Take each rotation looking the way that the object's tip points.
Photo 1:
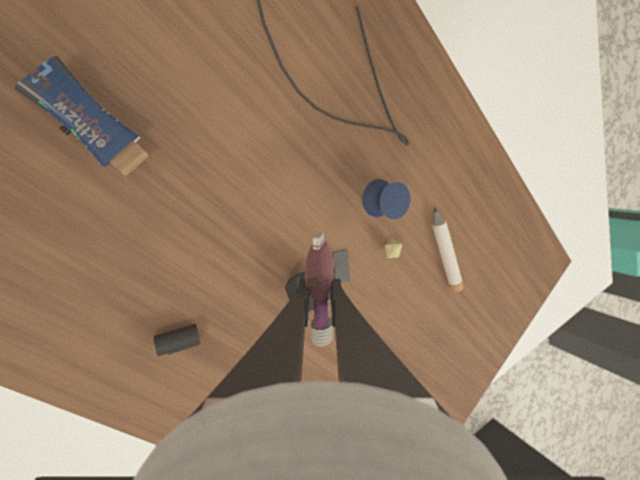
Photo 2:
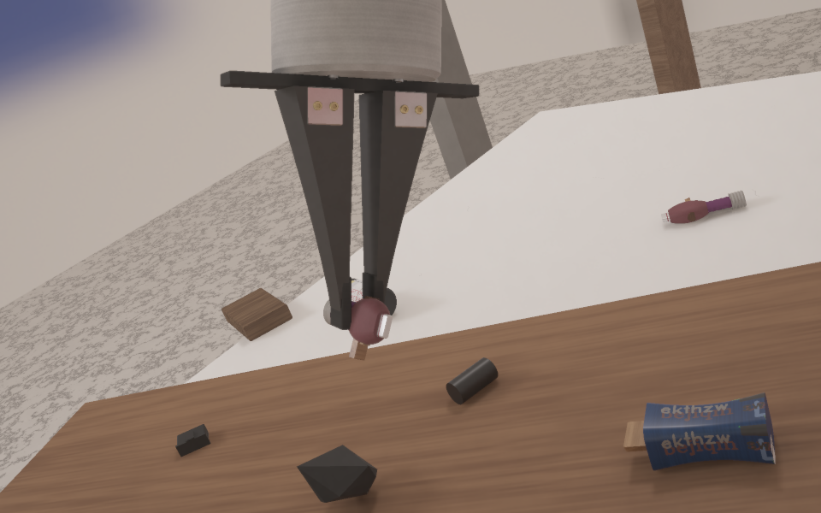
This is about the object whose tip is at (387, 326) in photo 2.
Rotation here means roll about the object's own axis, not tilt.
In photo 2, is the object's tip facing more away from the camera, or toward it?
toward
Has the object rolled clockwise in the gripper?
no
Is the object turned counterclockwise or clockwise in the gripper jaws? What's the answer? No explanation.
counterclockwise
